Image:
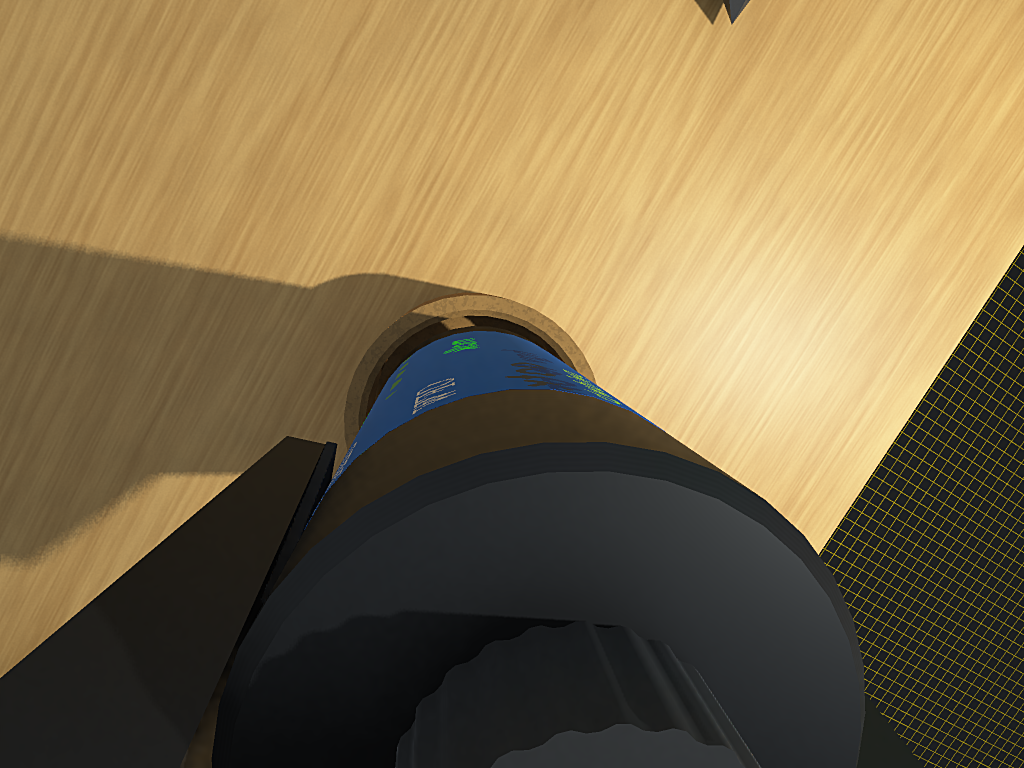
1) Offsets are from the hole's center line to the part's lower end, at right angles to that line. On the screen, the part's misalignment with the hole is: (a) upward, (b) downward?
(a) upward
